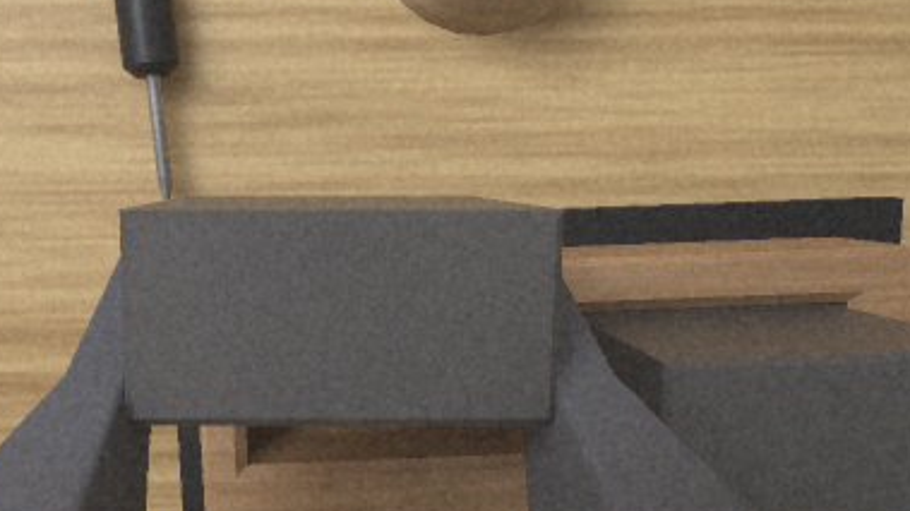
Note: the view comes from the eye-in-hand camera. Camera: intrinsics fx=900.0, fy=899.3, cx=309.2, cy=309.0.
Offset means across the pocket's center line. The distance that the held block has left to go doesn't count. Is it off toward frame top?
Yes
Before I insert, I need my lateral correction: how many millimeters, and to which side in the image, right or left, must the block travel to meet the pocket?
9.4 mm, right
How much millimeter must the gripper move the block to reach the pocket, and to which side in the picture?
9.4 mm to the right
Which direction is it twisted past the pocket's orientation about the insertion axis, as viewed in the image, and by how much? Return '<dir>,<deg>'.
clockwise,2.1
